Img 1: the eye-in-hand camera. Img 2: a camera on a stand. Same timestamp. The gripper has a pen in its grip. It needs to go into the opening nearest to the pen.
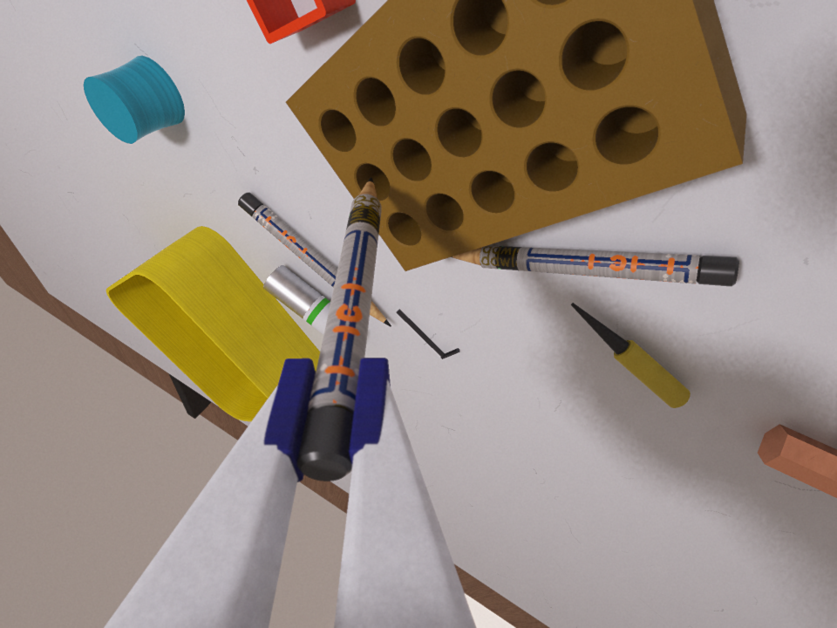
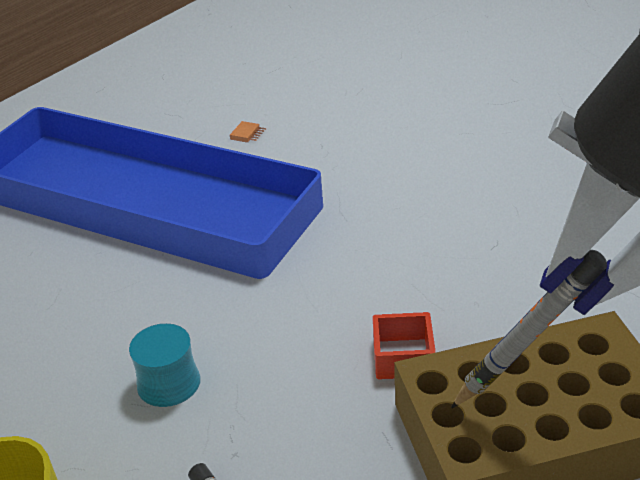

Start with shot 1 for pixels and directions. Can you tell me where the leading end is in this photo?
(371, 178)

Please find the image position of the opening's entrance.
(372, 183)

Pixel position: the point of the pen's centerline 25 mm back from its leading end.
(365, 212)

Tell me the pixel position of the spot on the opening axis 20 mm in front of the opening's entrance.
(343, 209)

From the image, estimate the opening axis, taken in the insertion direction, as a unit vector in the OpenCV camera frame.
[0.47, -0.65, 0.60]

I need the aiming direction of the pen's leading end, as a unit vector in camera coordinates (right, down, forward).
[0.00, -0.69, 0.73]

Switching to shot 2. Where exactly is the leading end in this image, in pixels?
(451, 407)

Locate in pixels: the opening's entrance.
(447, 414)

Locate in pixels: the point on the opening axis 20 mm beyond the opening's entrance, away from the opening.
(448, 386)

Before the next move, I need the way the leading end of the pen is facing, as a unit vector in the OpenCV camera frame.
[-0.40, 0.63, 0.66]

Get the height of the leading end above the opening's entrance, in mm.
1.8 mm

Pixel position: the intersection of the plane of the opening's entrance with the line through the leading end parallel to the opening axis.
(451, 410)

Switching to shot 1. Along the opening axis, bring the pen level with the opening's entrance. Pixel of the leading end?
(373, 176)

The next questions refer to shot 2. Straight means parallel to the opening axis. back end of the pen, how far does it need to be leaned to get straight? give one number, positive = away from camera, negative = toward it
+4°

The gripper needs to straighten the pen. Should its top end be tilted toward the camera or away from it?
away

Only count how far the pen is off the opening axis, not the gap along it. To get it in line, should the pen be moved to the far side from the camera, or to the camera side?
To the camera side, 2.9 mm.

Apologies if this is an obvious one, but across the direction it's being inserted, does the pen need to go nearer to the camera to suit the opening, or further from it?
nearer

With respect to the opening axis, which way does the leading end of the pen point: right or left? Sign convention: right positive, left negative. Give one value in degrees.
-28

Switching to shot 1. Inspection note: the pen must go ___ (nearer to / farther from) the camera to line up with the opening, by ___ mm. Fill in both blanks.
Farther from, 3.1 mm

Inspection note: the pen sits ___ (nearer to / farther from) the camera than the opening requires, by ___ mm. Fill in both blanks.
Nearer to, 3.1 mm
